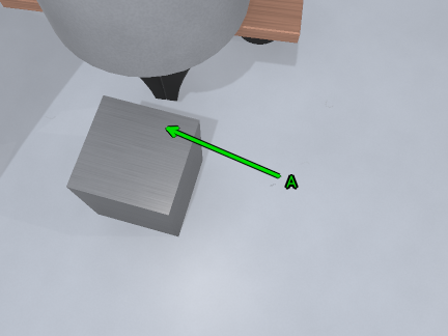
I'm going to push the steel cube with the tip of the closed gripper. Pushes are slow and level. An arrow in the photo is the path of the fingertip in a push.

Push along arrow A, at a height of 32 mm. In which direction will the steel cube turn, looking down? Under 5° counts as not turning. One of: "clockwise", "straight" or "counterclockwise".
counterclockwise
